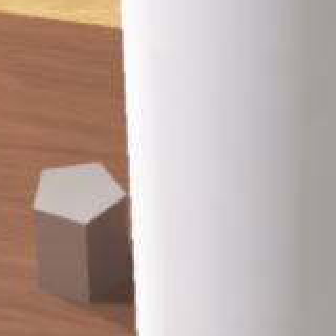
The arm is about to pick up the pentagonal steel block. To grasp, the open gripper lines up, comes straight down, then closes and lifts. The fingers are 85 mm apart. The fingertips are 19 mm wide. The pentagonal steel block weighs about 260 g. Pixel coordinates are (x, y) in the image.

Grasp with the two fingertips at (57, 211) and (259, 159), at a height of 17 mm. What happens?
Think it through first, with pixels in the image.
Way in: a finger hits the pentagonal steel block at (61, 179).
Answer: A finger hits the pentagonal steel block on the way in.
